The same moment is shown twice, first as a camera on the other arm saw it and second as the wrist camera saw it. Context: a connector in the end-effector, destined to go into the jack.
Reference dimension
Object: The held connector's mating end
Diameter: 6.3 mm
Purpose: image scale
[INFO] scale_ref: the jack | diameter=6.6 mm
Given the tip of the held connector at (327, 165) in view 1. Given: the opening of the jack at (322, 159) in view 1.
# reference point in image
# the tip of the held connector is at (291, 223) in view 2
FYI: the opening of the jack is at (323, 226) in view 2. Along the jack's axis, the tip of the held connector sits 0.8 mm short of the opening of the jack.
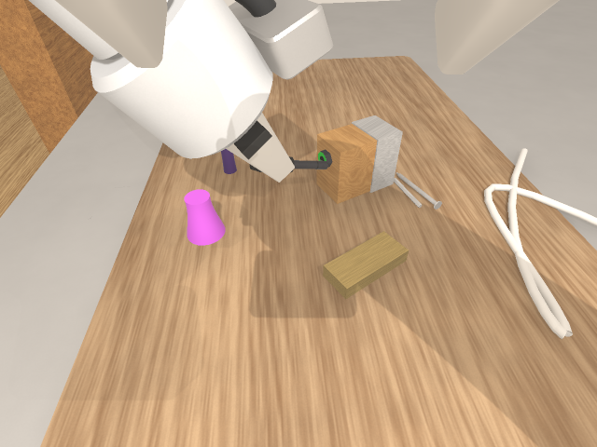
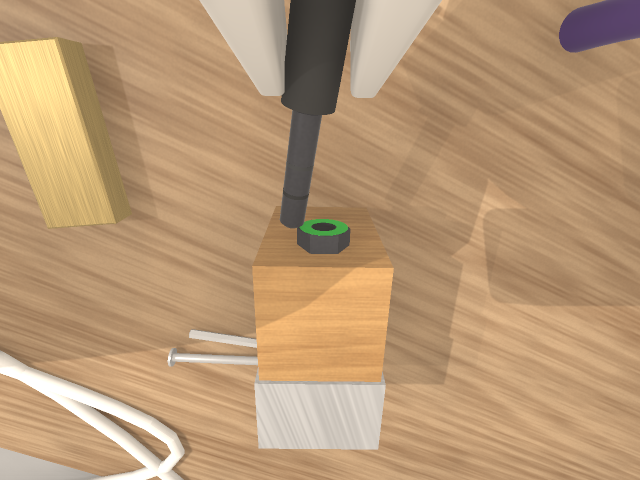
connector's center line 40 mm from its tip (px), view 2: (315, 51)
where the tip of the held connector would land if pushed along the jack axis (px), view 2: (291, 226)
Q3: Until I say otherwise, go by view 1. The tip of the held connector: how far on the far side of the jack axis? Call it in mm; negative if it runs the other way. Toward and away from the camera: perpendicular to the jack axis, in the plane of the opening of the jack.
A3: -6.7
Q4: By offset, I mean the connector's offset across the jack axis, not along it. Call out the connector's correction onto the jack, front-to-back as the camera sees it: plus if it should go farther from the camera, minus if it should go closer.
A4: +6.7 mm
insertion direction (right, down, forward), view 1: [0.87, -0.34, 0.36]
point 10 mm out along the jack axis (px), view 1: (311, 163)
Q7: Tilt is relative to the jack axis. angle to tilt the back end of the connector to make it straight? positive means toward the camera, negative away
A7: -2.5°
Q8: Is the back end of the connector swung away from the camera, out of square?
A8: No
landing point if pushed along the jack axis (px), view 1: (328, 164)
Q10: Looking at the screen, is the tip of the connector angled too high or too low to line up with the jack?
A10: Too low
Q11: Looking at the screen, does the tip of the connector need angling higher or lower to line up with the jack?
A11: Higher
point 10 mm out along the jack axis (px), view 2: (324, 189)
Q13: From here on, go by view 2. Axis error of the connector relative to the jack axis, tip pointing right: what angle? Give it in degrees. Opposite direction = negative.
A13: -7.9
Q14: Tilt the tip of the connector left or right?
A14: Right
